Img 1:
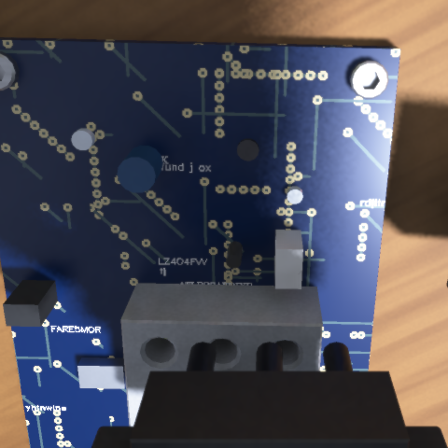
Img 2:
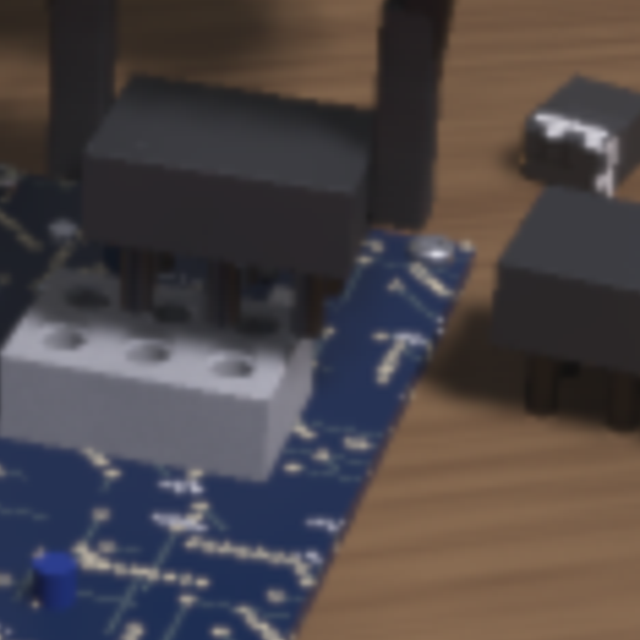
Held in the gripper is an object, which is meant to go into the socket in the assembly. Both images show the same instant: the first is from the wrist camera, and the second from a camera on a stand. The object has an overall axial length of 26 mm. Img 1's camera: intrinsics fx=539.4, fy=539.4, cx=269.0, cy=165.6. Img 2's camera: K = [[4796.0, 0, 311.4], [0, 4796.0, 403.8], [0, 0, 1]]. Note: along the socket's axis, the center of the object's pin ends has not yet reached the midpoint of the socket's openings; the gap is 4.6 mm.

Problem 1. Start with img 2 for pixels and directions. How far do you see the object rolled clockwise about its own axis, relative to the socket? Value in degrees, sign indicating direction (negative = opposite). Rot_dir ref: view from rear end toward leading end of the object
-1.3
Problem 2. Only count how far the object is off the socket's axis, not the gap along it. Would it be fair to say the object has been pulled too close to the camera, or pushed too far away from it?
pushed
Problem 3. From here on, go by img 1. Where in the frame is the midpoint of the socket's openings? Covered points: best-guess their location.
[222, 379]
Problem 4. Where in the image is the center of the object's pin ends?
[269, 379]
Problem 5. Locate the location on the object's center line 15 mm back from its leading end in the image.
[269, 446]
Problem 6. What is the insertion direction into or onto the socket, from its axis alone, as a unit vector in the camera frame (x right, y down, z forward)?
[0.00, -0.33, 0.95]
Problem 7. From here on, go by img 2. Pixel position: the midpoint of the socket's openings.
[159, 330]
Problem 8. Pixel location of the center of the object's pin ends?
[232, 298]
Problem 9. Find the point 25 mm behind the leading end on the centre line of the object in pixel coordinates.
[239, 136]
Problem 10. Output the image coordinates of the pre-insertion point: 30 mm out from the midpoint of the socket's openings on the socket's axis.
[166, 137]
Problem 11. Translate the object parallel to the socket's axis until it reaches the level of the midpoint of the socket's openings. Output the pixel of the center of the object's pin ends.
[231, 327]
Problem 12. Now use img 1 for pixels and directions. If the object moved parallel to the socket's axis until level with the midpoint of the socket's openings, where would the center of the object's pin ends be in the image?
[269, 363]
